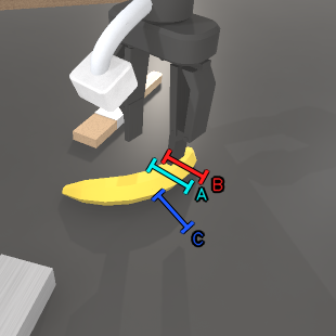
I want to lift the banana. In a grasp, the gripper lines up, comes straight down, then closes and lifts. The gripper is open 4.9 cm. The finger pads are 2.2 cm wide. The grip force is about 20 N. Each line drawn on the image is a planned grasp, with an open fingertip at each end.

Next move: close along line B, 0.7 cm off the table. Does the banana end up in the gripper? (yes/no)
yes
